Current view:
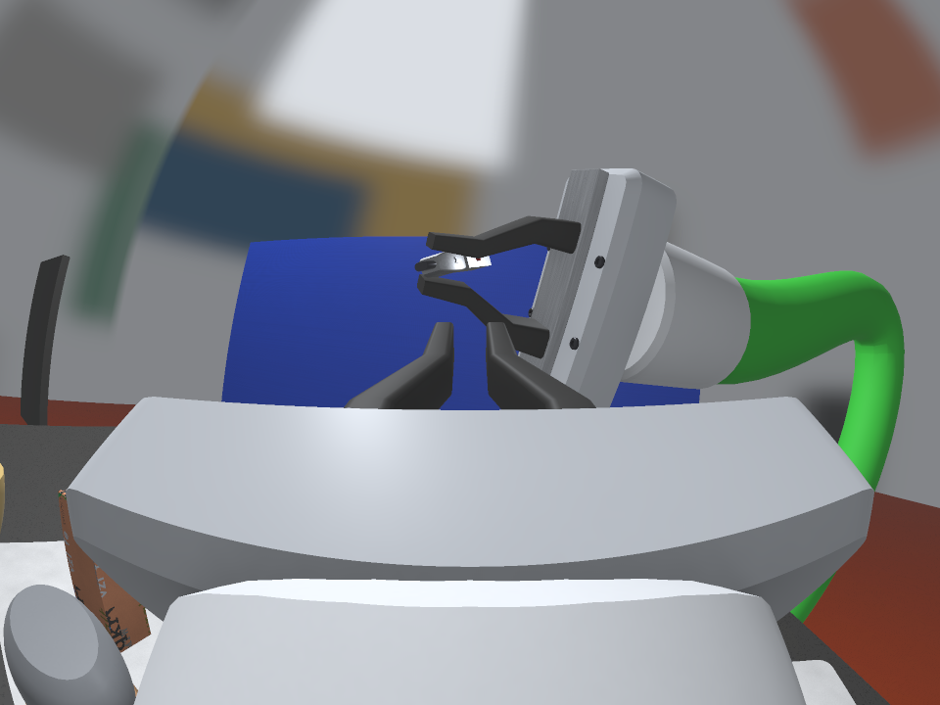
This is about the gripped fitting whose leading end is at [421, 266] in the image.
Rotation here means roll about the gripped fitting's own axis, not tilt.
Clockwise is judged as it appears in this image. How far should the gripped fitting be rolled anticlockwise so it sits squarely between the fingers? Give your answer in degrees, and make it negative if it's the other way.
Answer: -29.7
